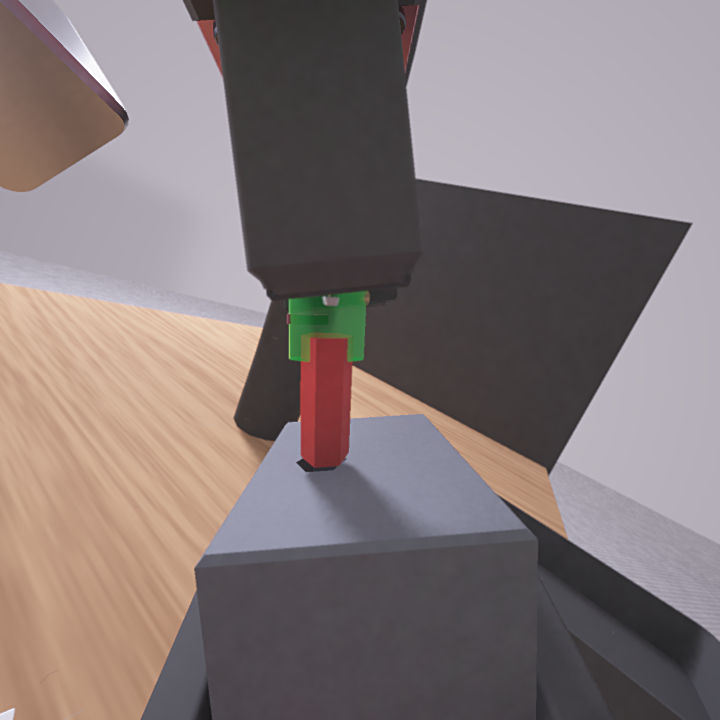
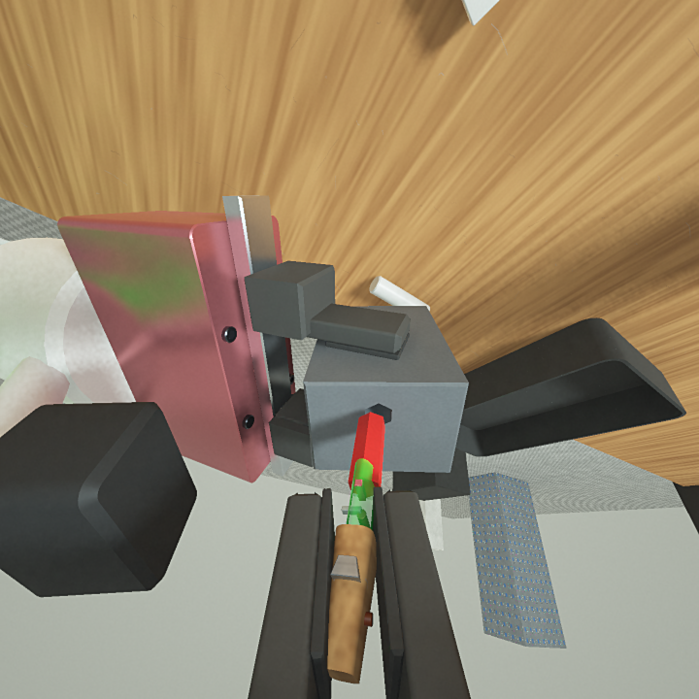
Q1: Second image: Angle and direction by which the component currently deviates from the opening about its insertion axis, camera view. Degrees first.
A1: 9° counterclockwise
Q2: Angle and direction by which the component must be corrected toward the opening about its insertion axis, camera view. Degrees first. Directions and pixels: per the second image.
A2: 9° clockwise
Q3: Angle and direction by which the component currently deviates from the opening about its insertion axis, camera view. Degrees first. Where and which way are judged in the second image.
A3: 9° counterclockwise
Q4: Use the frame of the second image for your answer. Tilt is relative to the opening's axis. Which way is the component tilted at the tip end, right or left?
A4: Right
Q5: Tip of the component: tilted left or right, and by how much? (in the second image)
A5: Right by 7°
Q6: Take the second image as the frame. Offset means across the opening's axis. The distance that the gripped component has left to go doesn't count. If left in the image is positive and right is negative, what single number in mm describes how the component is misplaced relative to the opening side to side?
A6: +1.6 mm
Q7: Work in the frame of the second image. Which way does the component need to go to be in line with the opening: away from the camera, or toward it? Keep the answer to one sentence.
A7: It needs to go toward the camera.
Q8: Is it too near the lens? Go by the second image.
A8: No
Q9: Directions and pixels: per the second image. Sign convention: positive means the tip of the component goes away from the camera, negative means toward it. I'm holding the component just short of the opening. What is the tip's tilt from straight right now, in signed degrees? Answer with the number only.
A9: -5
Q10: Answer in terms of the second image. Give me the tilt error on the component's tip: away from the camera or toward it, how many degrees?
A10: Toward the camera, 5°
